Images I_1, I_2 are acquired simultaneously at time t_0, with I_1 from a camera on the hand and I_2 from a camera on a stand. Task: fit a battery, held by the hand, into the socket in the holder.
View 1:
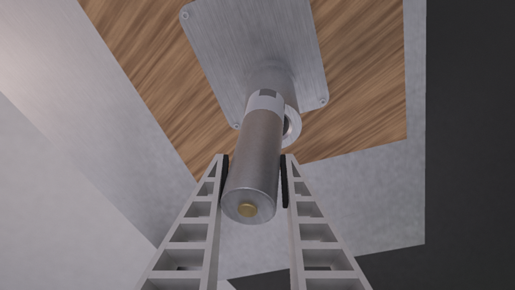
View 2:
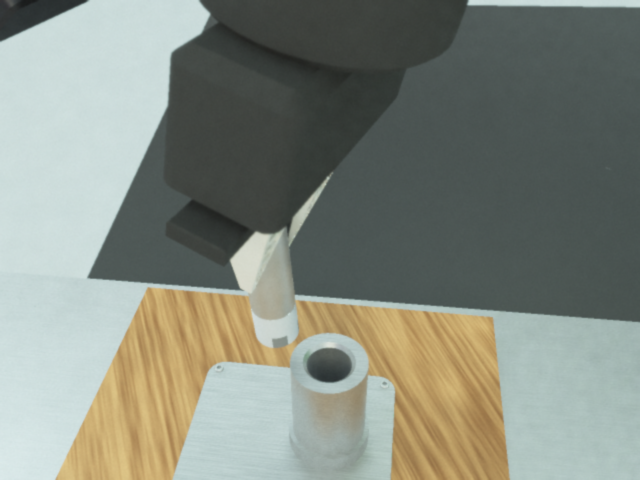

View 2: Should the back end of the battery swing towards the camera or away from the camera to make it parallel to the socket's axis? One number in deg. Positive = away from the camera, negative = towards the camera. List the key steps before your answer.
If it were straight, the battery would be seen about 44° from end-on
It's seen about 38° from end-on
Its back end leans 44 - 38 = 6° towards the camera, so its leading end points away from the camera
Answer: 6

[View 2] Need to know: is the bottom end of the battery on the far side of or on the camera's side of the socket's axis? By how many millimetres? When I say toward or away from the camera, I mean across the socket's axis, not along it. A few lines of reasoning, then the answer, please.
View 2: leading end at (277, 330), socket at (329, 362)
View 1: leading end at (266, 105), socket at (272, 127)
Let g be the gap along the axis, d the offset away from view 2's camera, and s the offset to the right in view 2
s ≈ -21.7 mm
In view 2 it looks 12.7 mm out along the axis: 0.66 g + 0.75 d + 0.04 s = 12.7
In view 1 it looks -11.2 mm out along the axis: 0.57 g - 0.32 d + 0.75 s = -11.2
Solving: g = 12.8 mm, d = 6.9 mm
Answer: 6.9 mm to the far side
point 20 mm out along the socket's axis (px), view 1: (274, 149)
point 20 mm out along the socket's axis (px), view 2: (329, 329)
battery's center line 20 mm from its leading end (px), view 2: (272, 300)
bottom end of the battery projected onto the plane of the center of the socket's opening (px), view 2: (278, 351)
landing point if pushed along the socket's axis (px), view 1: (265, 92)

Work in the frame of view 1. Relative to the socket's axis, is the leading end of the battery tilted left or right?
right

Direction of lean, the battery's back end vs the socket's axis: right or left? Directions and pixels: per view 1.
left
